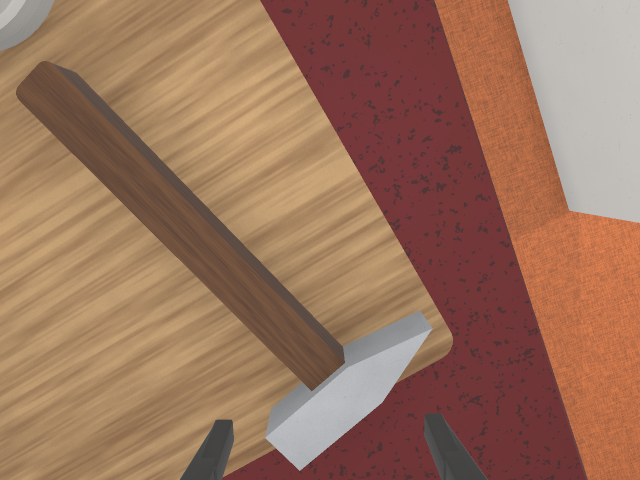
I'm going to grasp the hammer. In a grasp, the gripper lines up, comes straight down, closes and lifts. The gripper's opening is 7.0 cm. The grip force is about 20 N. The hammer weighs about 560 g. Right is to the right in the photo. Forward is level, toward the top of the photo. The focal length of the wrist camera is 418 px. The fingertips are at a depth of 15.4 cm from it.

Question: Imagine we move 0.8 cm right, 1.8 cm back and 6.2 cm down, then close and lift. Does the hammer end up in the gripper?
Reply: No

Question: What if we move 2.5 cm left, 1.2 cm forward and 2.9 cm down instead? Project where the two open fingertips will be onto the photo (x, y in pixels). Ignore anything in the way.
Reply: (189, 364) and (351, 359)

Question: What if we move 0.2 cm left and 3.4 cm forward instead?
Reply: (224, 343) and (422, 337)

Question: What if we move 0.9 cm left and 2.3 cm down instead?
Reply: (223, 396) and (388, 391)

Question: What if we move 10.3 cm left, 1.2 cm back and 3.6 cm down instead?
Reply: (25, 404) and (177, 399)

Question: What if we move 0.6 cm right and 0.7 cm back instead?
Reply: (250, 446) and (439, 441)

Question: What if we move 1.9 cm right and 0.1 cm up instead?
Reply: (285, 432) and (477, 426)
